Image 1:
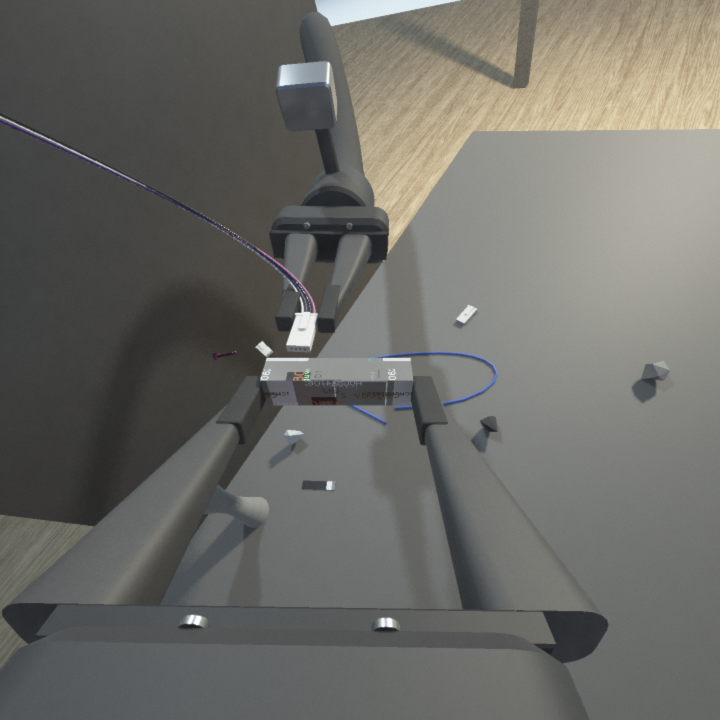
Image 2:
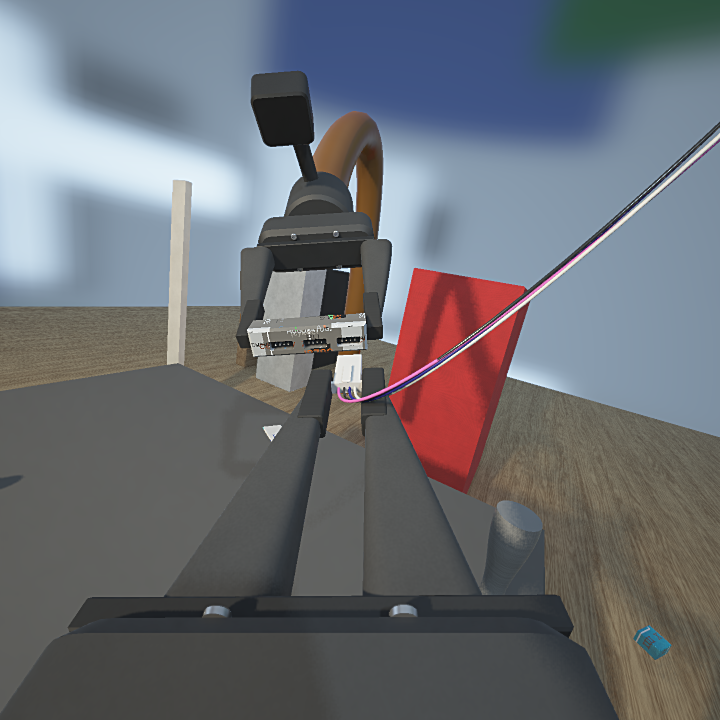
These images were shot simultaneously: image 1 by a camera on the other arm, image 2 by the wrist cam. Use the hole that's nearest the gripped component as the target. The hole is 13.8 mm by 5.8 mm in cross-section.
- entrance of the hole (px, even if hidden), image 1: (293,371)
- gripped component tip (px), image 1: (298,349)
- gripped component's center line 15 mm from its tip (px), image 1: (303,331)
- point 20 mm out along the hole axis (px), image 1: (299,345)
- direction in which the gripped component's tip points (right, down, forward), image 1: [-0.07, 0.70, -0.71]
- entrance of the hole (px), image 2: (348,341)
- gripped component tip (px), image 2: (350,358)
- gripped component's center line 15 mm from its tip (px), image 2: (348,372)
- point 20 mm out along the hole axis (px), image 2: (348,357)
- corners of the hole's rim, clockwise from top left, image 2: (336,337), (359,336), (360,345), (337,346)
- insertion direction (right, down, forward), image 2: [-0.03, -0.48, 0.88]
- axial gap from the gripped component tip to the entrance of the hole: 18.6 mm
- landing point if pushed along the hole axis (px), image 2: (349,343)
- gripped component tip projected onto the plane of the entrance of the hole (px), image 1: (292,373)

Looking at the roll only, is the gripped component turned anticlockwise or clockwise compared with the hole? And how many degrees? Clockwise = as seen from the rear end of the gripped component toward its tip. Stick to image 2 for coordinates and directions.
0.6 degrees anticlockwise

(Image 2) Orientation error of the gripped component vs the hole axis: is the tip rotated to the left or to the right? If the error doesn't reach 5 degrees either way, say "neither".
neither

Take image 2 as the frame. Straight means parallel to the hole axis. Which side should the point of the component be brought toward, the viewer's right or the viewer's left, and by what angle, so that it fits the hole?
The viewer's left, 3.3°

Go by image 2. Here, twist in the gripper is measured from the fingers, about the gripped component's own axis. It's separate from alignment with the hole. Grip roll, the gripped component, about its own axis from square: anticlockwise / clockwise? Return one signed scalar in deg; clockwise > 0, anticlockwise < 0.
-0.6
